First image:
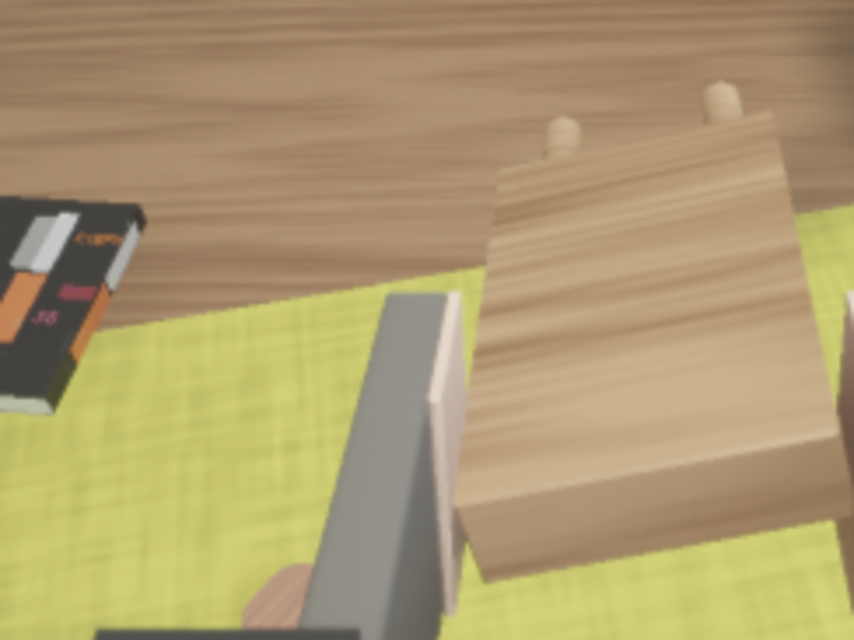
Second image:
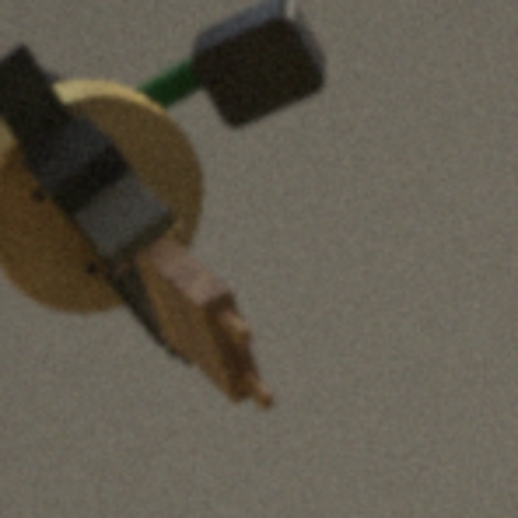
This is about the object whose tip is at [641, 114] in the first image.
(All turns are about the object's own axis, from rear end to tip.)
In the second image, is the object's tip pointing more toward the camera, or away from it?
toward
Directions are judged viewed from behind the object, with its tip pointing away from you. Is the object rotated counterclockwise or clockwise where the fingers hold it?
counterclockwise
